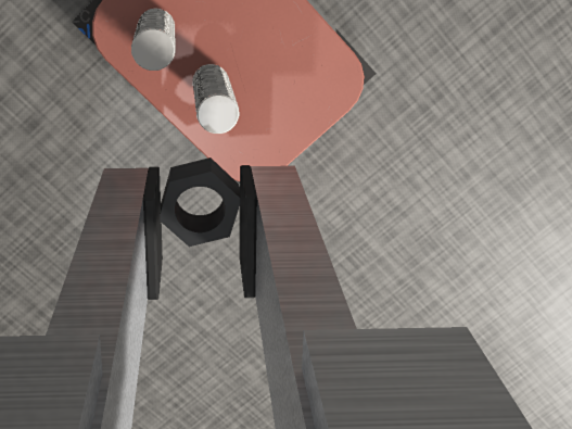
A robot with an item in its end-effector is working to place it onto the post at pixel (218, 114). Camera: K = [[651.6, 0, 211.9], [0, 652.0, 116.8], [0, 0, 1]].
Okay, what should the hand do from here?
Tilt the item's rear end 2 degrees right, pivoting on its leading end. Move the item 6.9 mm right and 15.8 mm towards the camera. Then guide it straight on.

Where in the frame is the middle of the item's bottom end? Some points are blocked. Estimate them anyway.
[199, 193]

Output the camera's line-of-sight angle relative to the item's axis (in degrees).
25

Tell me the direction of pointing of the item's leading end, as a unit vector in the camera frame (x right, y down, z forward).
[-0.02, -0.31, 0.95]

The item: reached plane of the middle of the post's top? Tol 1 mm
no

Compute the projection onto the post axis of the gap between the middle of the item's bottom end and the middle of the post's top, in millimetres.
6.7

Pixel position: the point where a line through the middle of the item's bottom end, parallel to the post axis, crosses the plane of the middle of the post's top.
[198, 181]
